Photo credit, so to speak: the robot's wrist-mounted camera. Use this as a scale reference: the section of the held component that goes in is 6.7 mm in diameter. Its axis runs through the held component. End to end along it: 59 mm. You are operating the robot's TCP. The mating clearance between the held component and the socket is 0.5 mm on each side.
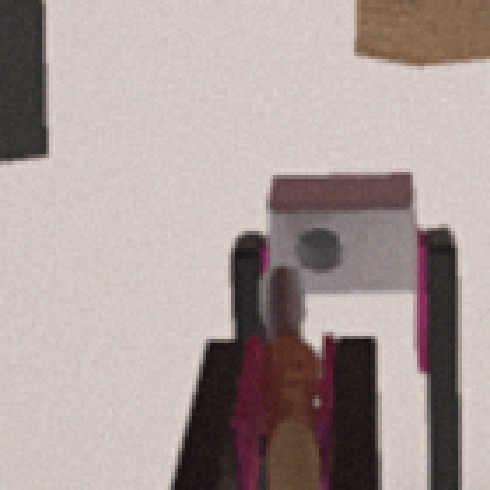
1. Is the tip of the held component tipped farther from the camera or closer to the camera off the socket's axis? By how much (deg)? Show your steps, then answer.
If it were straight, the held component would be seen about 22° from end-on
It's seen about 22° from end-on
Its rear end leans 22 - 22 = 0°
Final answer: 0°
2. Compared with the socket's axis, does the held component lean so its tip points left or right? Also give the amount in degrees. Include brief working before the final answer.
Tip at [281, 282]
50 mm back along its center line: [291, 434]
If it were straight, that would be at [258, 437]
The difference has a component of 33.0 px right
At about 8.2 px/mm, that's 33.0 / 8.2 = 4.0 mm
Its rear end leans asin(4.0 / 50) = 5° that way, so its tip points left
Final answer: Left, 5°
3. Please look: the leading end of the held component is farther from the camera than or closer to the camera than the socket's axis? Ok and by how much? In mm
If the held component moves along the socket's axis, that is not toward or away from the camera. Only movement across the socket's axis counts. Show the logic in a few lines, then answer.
Tip at [281, 282], socket at [319, 250]
Gap along the axis ≈ 3.6 mm
Pushed straight in, it lands at [283, 273]
Its miss has a component of 27.8 px farther from the camera
Scale that way ≈ 5.82 px/mm
Offset = 27.8 / 5.82 = 4.8 mm
Final answer: Farther, 4.8 mm
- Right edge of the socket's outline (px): [342, 252]
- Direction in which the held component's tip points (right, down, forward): [-0.07, -0.27, 0.96]
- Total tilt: 5°
